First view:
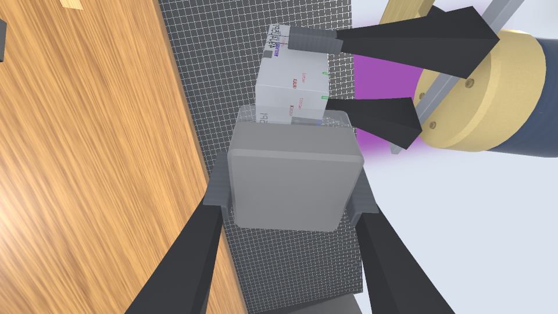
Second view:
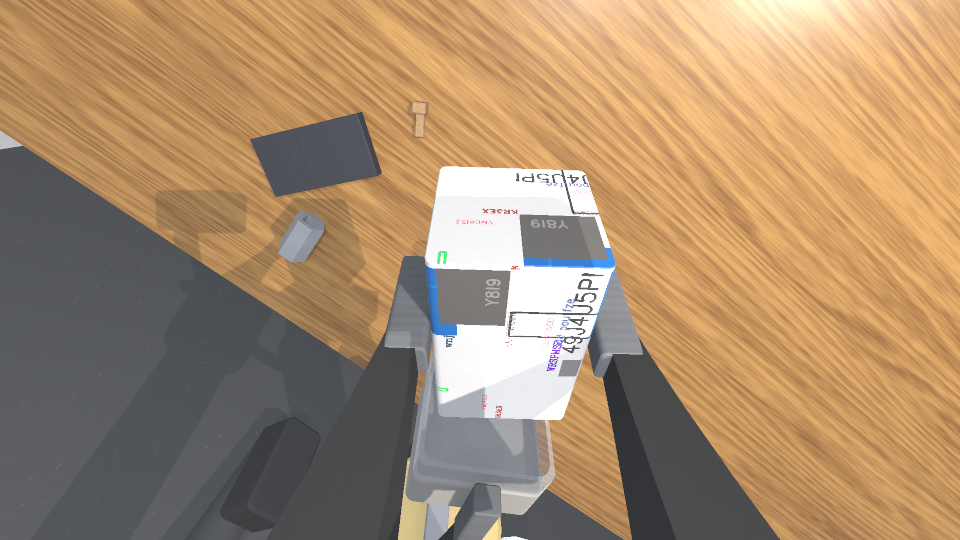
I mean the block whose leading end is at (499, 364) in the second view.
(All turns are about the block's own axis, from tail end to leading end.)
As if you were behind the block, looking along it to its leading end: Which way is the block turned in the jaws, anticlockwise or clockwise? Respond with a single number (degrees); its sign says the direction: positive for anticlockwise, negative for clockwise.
0.0
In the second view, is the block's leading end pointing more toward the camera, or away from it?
Away
